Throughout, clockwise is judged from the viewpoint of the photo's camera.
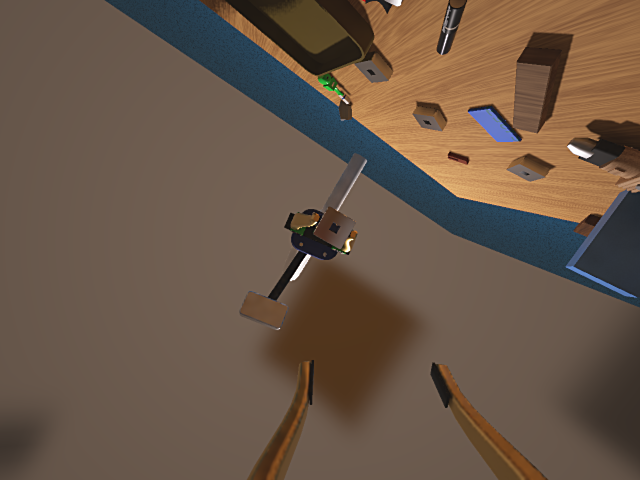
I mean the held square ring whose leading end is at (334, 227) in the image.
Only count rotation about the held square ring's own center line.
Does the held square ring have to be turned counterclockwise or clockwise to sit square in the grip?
counterclockwise
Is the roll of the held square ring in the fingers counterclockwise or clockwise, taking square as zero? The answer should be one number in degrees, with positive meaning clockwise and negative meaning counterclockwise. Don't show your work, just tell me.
6.0
